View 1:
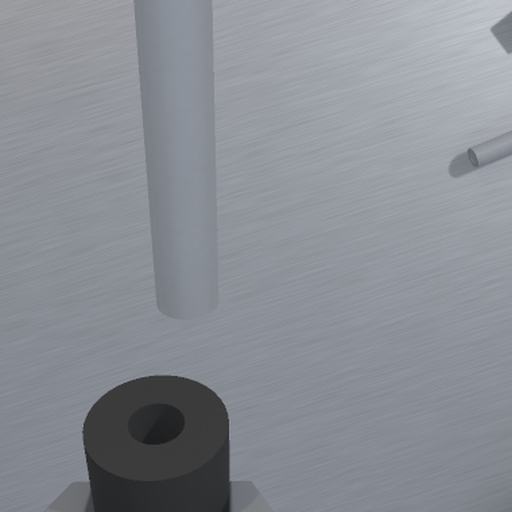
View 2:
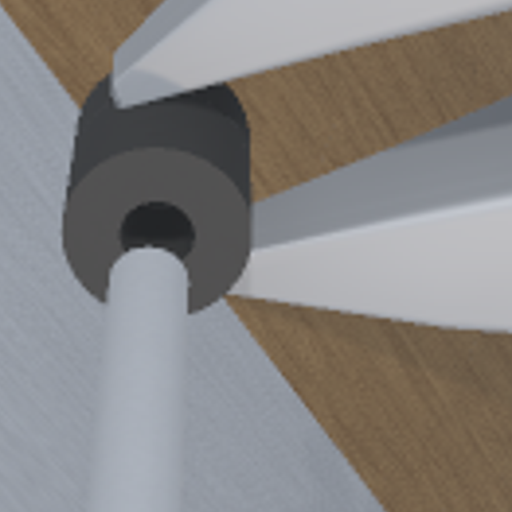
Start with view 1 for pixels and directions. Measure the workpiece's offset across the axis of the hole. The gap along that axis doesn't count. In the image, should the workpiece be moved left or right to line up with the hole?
Left
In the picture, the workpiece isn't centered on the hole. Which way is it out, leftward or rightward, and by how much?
Rightward, 4.6 mm
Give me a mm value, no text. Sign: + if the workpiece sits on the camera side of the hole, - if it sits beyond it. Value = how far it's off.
2.1
